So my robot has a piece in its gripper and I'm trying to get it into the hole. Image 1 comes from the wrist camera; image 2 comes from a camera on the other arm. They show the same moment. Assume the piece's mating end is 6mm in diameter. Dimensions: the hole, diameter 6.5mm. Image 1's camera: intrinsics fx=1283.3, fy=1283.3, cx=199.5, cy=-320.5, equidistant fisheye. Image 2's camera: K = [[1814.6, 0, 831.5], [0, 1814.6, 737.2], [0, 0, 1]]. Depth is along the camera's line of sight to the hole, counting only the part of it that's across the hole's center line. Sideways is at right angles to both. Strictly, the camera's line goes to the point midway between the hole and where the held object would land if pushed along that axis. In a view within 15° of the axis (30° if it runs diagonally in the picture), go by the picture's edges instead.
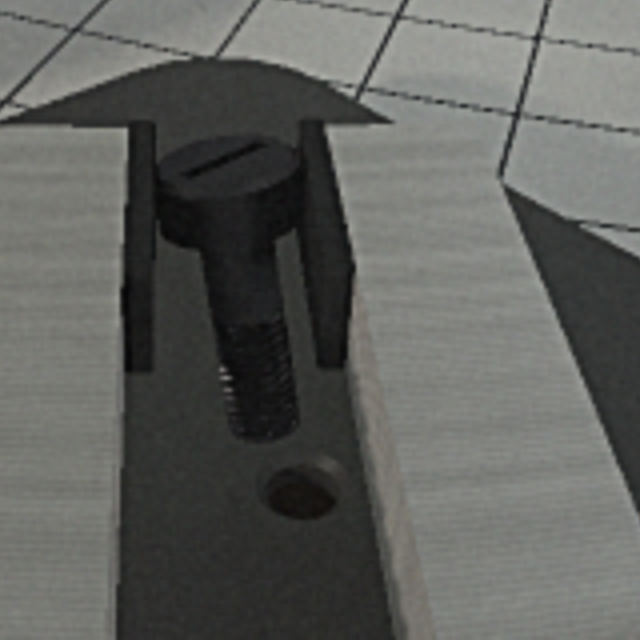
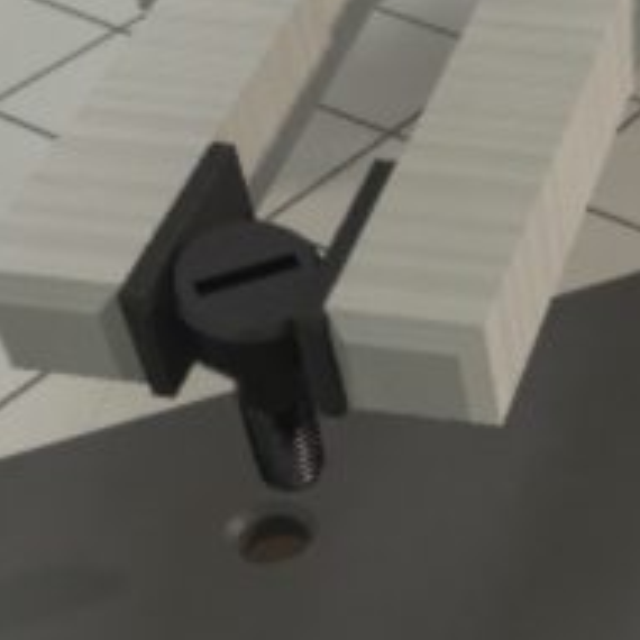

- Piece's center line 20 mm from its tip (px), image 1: (232, 214)
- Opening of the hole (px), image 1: (303, 485)
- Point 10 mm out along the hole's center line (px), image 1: (311, 409)
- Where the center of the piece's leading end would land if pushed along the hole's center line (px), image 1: (260, 487)

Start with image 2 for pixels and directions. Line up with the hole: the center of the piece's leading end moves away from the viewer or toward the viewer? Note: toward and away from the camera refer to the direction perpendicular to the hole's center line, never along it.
Away
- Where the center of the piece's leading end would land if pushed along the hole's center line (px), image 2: (310, 536)
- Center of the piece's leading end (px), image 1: (265, 424)
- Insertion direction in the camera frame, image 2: [-0.02, 0.65, 0.76]
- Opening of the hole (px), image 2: (270, 532)

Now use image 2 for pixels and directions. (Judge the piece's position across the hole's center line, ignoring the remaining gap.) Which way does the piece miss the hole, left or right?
right

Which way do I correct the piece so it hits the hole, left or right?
left
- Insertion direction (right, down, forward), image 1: [-0.01, 0.97, 0.24]
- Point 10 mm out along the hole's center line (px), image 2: (245, 445)

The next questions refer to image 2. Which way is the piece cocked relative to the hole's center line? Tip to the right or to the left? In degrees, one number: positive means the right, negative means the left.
-1
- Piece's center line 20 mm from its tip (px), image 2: (256, 315)

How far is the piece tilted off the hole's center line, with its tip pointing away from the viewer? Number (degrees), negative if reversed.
16

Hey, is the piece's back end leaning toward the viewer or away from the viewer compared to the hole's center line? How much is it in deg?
Toward, 16°
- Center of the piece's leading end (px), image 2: (291, 464)

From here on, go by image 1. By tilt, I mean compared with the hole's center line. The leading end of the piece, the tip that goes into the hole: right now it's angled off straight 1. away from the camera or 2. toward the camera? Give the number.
2

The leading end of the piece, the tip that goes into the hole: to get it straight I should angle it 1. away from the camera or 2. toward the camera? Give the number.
1
